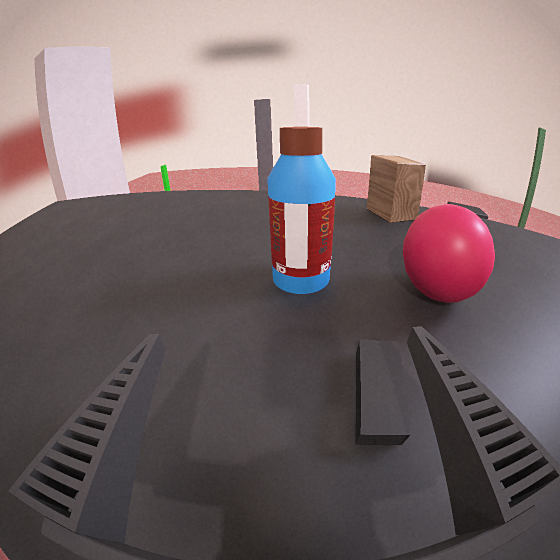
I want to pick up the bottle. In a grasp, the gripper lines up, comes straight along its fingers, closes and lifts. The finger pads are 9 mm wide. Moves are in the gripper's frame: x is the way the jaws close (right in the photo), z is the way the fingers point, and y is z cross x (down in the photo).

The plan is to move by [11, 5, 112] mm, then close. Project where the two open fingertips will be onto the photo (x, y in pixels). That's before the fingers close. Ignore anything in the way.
[231, 231] and [362, 228]

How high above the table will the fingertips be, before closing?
45 mm

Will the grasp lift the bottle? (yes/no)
yes
